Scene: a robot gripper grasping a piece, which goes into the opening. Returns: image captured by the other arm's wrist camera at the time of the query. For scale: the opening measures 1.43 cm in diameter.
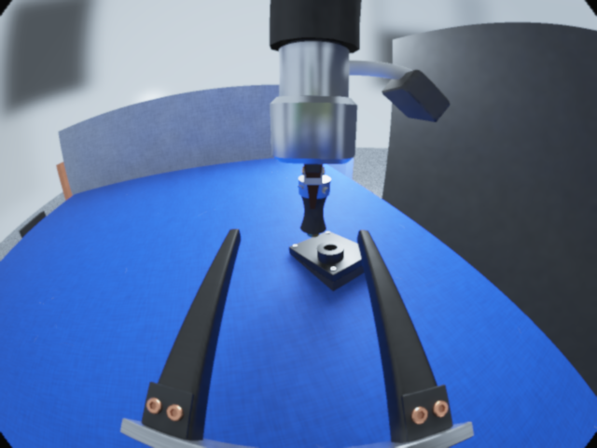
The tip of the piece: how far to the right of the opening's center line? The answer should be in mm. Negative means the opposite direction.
-16.8

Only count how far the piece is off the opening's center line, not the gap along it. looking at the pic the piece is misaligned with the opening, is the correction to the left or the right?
to the right

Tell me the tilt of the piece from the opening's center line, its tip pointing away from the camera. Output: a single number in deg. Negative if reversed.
6

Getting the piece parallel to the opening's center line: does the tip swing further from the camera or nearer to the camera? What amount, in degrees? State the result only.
6 degrees nearer

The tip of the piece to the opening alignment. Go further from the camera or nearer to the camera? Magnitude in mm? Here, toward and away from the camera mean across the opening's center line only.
14.1 mm nearer

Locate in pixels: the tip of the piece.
(313, 234)

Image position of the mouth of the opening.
(330, 247)

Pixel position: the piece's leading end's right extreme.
(319, 234)

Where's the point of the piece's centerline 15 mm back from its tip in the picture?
(313, 221)

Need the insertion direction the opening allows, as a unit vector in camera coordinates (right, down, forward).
[0.09, 0.92, 0.38]

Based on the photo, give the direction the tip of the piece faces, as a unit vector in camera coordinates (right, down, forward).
[0.01, 0.88, 0.48]

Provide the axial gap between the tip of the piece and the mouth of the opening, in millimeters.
8.5

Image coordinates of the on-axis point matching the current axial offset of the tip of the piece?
(330, 239)

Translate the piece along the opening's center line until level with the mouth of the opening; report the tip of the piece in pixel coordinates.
(313, 241)
